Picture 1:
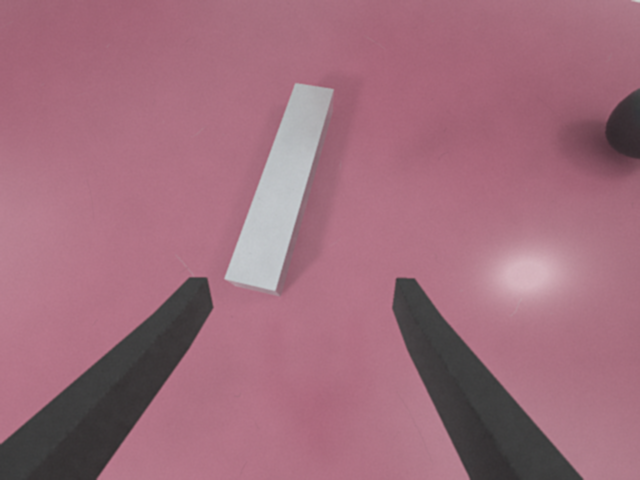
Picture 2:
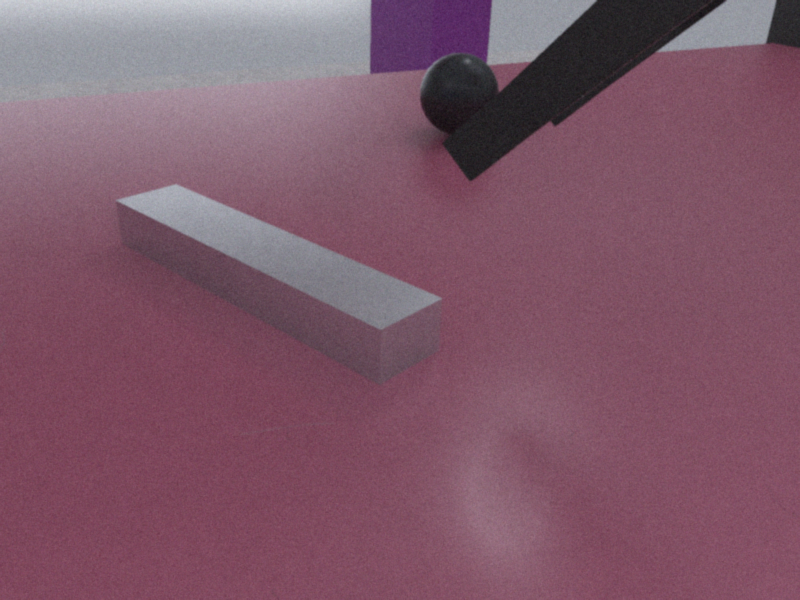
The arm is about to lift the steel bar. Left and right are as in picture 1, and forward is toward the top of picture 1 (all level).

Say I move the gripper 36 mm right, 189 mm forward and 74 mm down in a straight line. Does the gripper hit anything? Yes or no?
Yes
